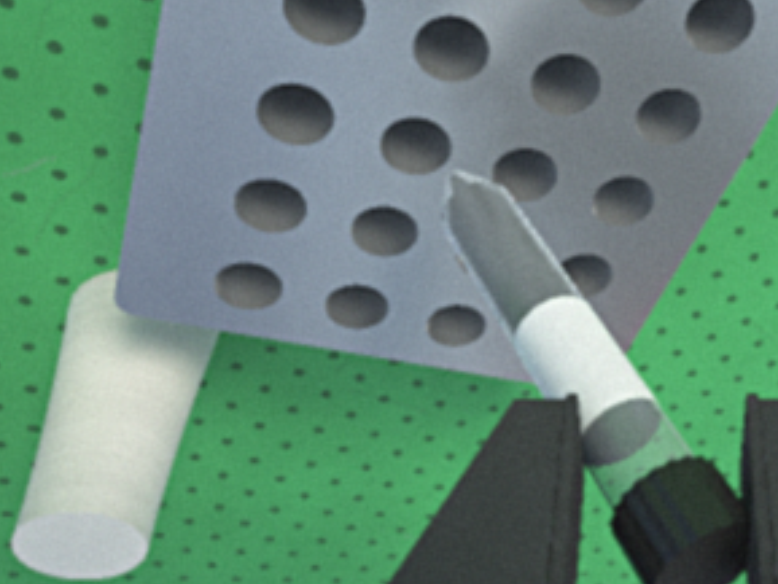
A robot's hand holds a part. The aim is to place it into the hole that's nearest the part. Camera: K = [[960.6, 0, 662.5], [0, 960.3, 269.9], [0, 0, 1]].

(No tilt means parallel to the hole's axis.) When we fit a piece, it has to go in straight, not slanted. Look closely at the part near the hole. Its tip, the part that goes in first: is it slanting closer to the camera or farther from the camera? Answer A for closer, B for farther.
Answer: B
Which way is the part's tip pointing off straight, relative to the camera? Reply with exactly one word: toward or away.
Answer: away
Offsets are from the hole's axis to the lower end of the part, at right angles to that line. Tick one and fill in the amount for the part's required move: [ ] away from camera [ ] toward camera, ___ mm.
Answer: Away from camera, 2.5 mm
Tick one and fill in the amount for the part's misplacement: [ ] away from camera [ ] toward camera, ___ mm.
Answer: Toward camera, 2.5 mm
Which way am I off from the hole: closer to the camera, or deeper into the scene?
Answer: Closer to the camera.
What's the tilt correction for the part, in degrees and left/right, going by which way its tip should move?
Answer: 18° right
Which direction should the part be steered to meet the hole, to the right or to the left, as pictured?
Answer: It should be steered to the left.
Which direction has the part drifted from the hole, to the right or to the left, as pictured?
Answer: It has drifted to the right.
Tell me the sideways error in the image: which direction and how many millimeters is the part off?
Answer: Right, 5.3 mm
